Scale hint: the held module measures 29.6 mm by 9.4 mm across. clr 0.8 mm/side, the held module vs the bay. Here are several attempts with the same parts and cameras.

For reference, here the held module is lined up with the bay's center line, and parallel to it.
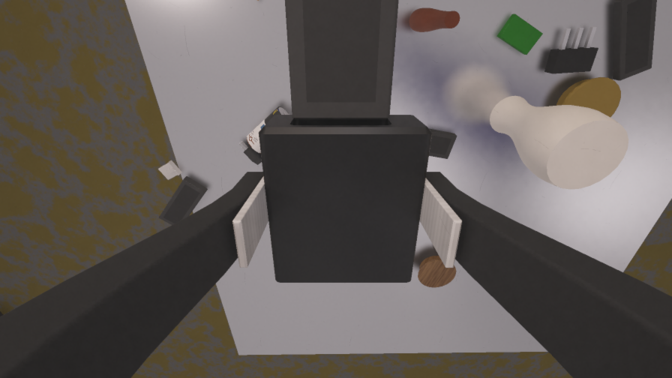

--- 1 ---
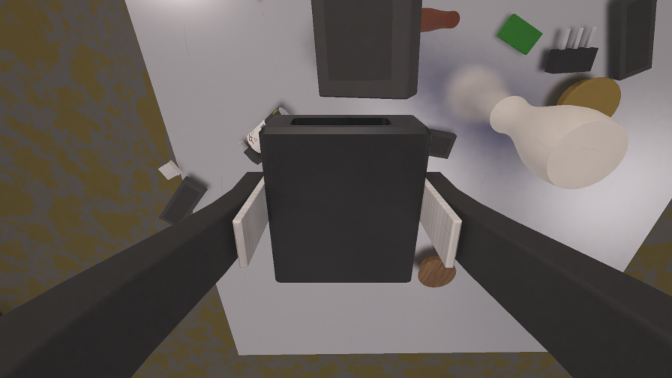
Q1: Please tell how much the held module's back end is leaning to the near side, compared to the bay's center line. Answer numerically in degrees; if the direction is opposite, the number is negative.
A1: 1
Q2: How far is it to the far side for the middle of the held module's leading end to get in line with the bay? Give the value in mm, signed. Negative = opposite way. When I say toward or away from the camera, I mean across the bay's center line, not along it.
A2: -0.8
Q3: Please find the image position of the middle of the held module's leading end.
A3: (365, 95)
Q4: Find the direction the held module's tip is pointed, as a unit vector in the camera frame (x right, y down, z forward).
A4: [0.06, 0.89, 0.44]

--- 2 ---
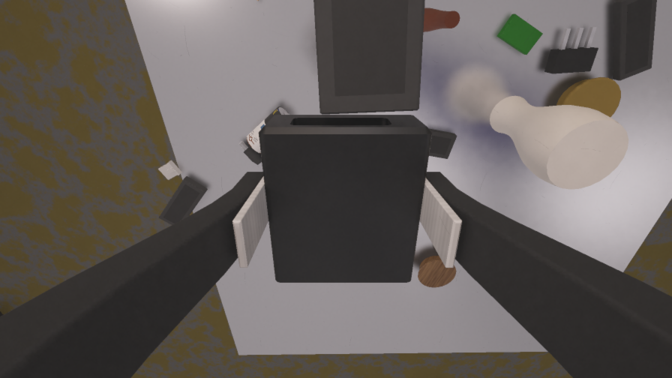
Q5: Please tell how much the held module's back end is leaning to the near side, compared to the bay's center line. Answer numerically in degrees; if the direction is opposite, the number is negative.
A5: -6
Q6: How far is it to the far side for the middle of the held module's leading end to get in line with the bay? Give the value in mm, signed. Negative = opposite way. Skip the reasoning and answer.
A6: 0.2
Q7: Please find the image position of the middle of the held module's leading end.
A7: (368, 111)
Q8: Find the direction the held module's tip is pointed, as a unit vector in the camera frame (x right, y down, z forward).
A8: [0.04, 0.94, 0.33]

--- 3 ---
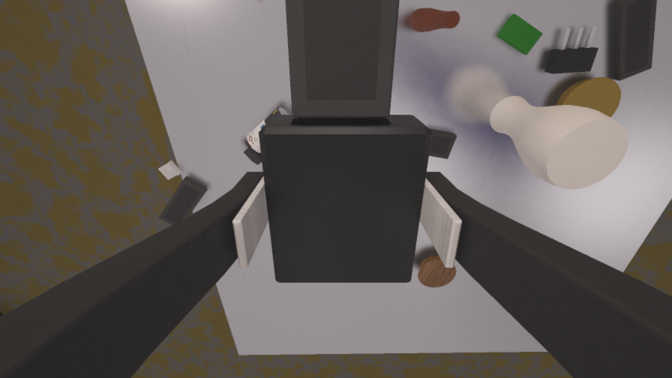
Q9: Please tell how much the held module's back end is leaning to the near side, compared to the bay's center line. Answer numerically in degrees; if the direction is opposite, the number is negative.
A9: 0
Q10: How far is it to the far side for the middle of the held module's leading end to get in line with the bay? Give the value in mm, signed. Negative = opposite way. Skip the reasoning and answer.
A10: 0.1
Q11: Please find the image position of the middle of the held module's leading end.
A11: (340, 114)
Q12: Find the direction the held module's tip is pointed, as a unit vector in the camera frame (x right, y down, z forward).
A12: [-0.01, 0.90, 0.43]

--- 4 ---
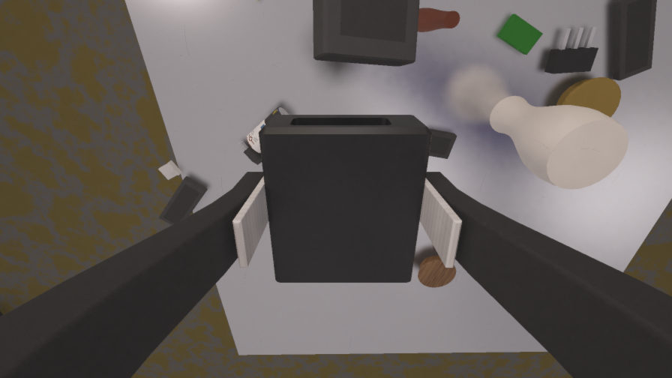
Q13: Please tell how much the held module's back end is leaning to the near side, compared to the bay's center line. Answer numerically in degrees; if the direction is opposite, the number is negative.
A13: -11
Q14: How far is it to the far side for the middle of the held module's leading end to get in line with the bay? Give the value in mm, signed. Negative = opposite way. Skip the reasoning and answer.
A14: -0.4
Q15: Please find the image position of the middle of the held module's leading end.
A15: (365, 61)
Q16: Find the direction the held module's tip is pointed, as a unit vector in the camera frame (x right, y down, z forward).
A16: [-0.01, 0.97, 0.25]

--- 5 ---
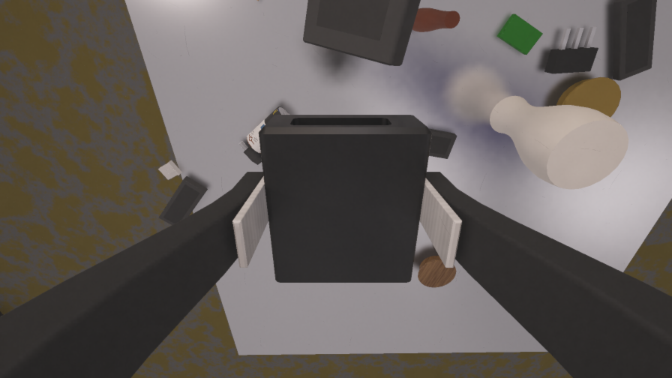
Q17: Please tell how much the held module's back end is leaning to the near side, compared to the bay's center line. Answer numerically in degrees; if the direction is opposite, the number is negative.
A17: 4
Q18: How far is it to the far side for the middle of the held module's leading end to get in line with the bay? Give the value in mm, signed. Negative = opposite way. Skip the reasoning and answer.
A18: -0.7
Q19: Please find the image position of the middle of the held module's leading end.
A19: (350, 53)
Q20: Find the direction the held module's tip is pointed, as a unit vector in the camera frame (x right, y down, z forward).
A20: [-0.20, 0.85, 0.48]

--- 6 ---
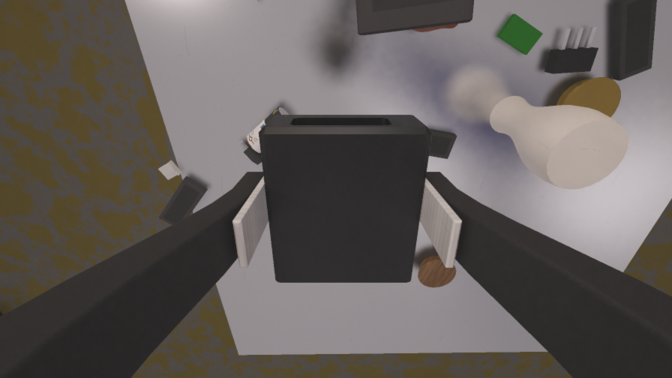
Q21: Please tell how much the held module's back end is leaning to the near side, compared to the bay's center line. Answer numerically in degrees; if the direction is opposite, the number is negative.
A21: 2
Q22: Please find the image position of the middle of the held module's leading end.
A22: (412, 29)
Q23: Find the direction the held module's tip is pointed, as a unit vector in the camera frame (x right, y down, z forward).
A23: [0.10, 0.89, 0.44]

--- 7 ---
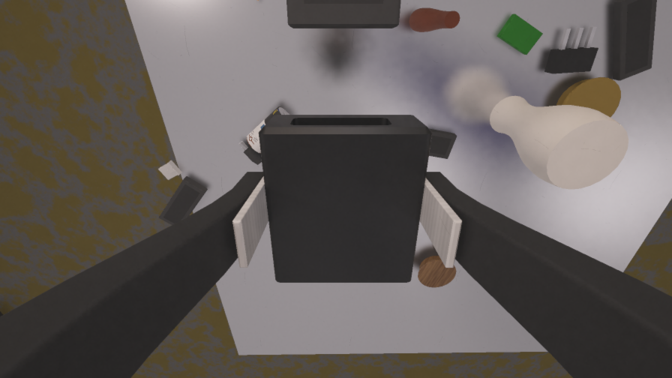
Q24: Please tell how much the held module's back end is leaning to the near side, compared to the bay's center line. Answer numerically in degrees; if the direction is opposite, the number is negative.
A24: 0
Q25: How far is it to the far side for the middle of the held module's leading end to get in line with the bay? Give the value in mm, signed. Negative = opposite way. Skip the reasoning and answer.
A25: 0.5
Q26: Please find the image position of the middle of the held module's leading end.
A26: (343, 27)
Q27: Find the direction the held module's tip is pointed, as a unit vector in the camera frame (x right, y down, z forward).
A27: [0.00, 0.90, 0.43]
